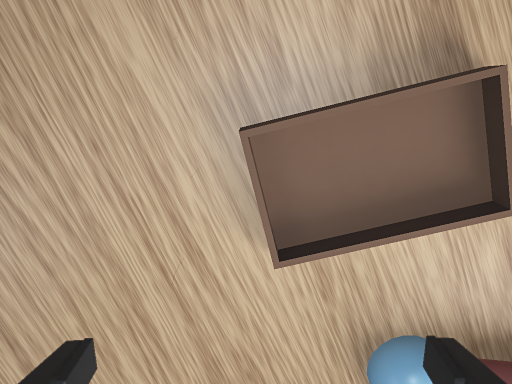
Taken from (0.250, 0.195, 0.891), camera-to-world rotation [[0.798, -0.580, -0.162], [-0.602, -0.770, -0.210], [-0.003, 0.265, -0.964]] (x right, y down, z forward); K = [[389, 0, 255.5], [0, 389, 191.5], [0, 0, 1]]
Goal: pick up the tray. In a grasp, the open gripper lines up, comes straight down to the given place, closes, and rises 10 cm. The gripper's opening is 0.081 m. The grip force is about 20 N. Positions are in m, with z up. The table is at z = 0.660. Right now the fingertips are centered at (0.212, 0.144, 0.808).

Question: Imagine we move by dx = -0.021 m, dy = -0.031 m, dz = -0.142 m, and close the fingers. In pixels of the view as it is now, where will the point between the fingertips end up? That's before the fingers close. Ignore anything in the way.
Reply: (260, 252)

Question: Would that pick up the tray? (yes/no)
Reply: no

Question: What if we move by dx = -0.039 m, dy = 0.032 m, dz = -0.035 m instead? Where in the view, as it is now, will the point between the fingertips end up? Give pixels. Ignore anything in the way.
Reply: (107, 275)

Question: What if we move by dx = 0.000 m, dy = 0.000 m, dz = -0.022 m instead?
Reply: (259, 304)

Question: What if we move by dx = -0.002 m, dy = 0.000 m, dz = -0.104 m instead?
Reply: (255, 217)
